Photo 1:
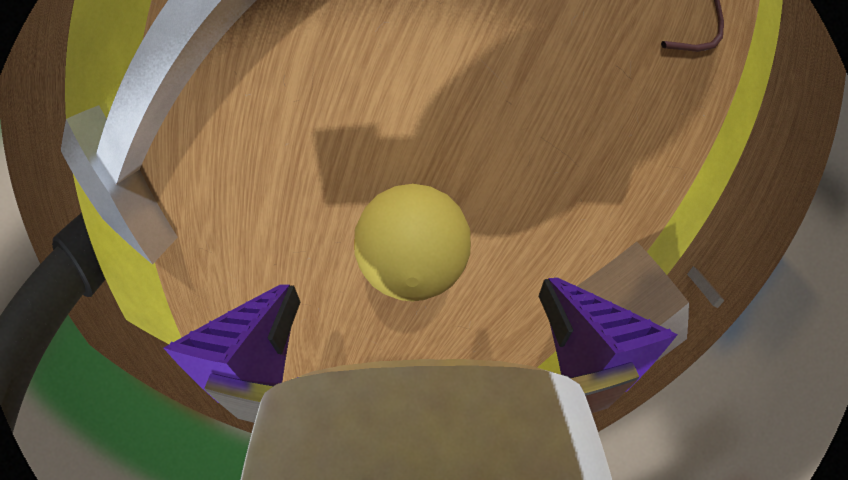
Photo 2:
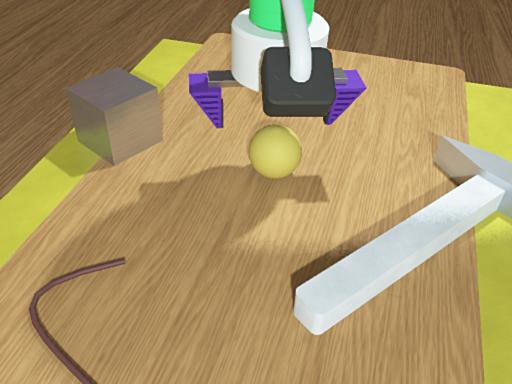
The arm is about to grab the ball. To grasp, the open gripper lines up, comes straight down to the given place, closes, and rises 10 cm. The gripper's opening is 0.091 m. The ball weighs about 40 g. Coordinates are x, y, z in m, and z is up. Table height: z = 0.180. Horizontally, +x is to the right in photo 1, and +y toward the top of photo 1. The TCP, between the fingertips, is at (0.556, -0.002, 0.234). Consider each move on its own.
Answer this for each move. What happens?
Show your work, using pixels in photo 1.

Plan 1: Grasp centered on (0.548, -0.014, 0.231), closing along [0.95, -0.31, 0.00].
Open fingertips: (285, 282) and (500, 327)
Their height above the table: 0.051 m
Way in: clear.
Between the pads: nothing. They close 0.004 m short of it.
Answer: The fingers miss it, and close on air.

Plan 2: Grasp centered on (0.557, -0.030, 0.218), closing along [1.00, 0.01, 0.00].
Open fingertips: (326, 311) and (516, 306)
Their height above the table: 0.038 m
Way in: clear.
Between the pads: nothing. They close 0.004 m to the side of it.
Answer: The fingers miss it, and close on air.

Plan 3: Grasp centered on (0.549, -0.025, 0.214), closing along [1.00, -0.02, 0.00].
Open fingertips: (310, 295) and (500, 296)
Their height above the table: 0.034 m
Way in: clear.
The fingers overlap it by 0.005 m from their tips.
They meet a corner or a slope.
That's too steep for friction to hold.
Answer: It slips out as the fingers close.
